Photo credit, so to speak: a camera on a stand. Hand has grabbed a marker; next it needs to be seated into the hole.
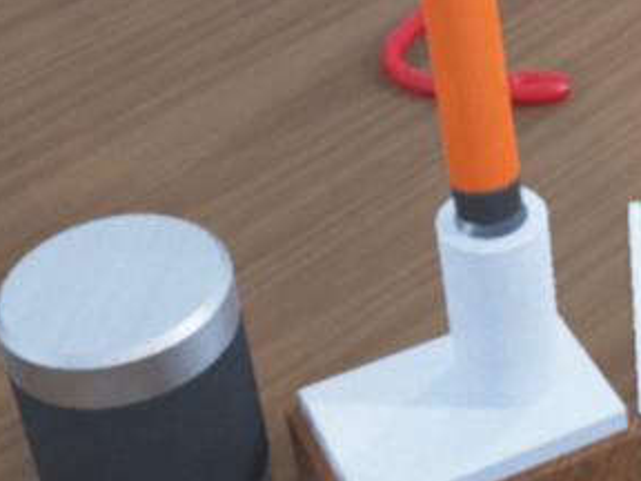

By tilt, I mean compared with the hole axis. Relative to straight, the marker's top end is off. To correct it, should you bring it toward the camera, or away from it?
toward
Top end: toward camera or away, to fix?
toward
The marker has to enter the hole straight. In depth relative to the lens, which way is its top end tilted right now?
Away from the lens
